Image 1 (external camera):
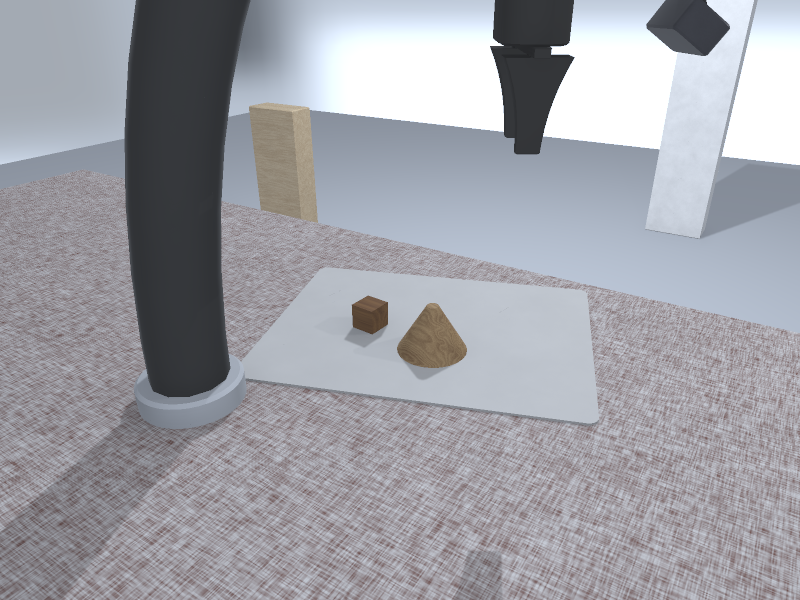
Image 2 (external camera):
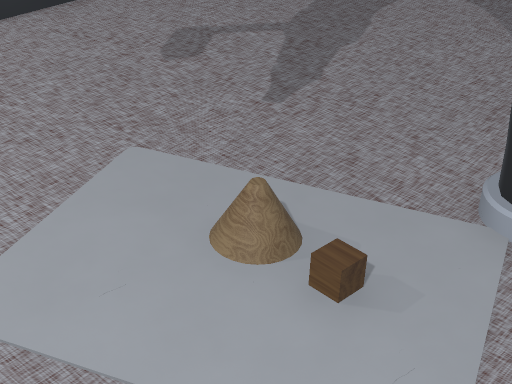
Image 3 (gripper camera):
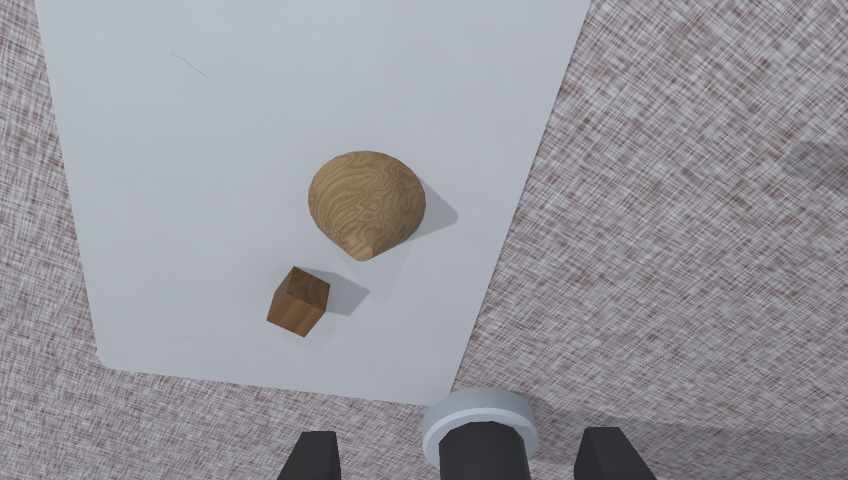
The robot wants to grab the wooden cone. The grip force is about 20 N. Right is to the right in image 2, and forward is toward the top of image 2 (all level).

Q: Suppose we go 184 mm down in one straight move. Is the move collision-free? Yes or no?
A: Yes
